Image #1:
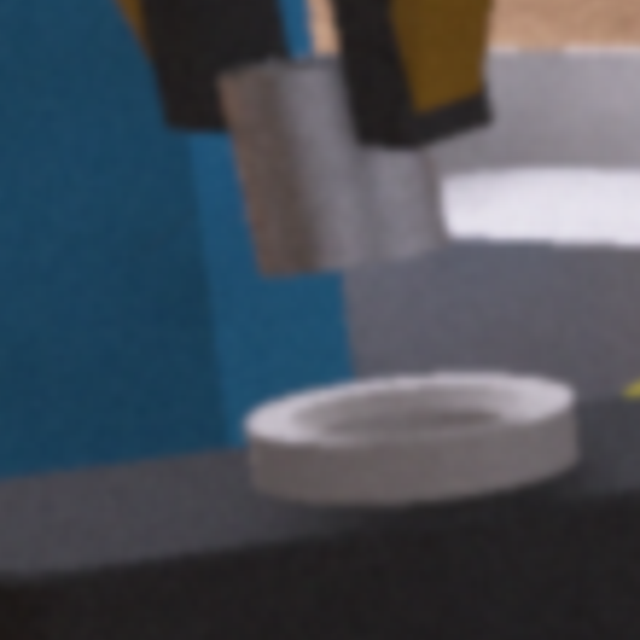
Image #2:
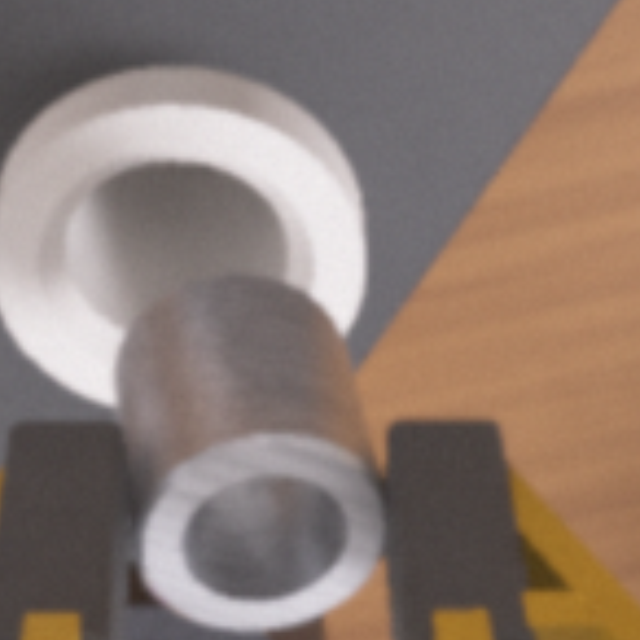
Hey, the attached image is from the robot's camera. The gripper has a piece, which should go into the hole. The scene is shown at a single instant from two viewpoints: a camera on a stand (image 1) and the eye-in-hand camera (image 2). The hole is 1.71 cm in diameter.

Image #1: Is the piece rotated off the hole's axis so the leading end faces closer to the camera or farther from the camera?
closer
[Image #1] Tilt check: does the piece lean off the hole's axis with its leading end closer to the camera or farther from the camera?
closer
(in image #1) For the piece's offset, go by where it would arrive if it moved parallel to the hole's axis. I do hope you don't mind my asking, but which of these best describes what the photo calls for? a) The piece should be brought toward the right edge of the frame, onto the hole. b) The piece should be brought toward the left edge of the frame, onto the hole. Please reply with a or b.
a
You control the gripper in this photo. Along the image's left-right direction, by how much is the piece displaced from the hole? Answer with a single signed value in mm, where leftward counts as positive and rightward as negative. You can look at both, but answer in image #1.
+3.1 mm
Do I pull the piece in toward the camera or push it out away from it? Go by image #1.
Pull it in toward the camera, 2.7 mm.
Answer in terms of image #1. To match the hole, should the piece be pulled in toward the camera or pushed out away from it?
Pulled in
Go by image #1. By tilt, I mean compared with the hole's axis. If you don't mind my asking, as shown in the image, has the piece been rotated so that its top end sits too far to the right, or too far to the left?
Its top end sits 5° too far to the left.
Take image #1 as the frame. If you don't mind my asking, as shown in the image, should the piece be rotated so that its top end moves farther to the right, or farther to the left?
Its top end should move 5° farther to the right.
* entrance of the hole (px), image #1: [410, 408]
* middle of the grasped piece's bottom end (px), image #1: [357, 258]
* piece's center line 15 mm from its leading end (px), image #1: [321, 91]
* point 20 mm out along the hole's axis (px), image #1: [384, 187]
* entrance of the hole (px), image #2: [177, 269]
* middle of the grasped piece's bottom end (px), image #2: [230, 372]
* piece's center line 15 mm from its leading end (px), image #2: [258, 510]
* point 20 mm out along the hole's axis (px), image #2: [170, 438]
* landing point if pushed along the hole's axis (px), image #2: [231, 263]
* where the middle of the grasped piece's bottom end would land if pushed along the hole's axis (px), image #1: [374, 405]
